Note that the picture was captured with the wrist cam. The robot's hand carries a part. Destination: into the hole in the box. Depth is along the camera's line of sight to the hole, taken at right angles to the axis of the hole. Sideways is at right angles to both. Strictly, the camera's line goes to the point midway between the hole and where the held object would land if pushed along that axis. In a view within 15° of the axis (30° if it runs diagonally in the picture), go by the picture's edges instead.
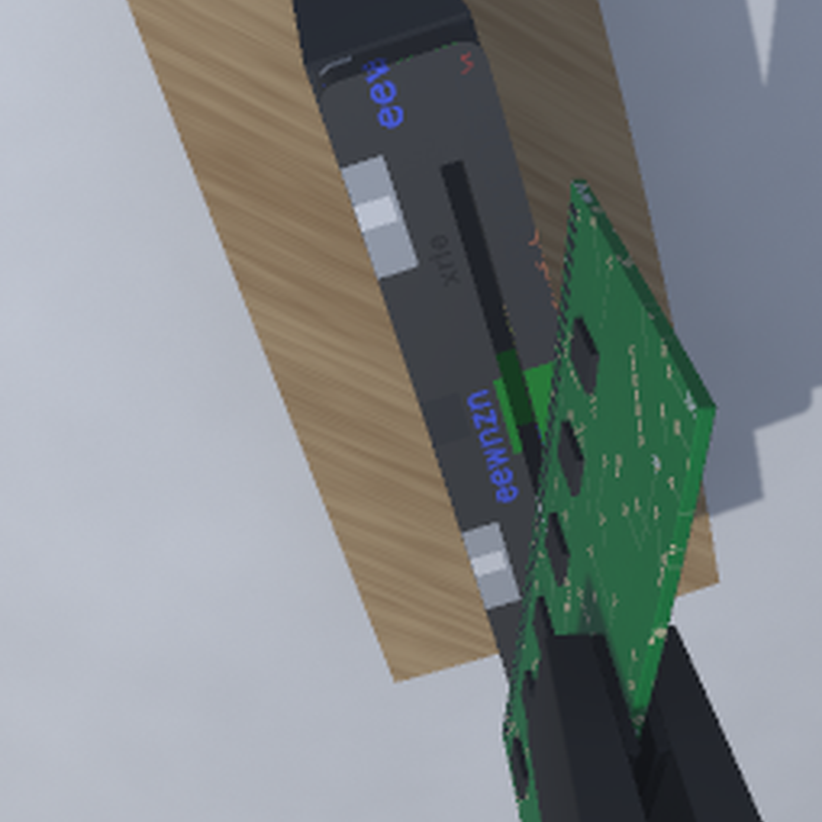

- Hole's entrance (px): [539, 472]
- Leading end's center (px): [541, 500]
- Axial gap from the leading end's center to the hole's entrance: 4.5 mm
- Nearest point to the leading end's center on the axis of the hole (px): [546, 492]
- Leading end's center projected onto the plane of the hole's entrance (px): [535, 481]
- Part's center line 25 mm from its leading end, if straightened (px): [583, 624]

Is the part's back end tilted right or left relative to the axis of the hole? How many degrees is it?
Left, 0.8°

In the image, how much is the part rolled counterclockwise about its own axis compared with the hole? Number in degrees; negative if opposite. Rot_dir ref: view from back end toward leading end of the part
-17.7

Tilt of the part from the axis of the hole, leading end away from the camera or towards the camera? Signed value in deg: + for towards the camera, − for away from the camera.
2.2
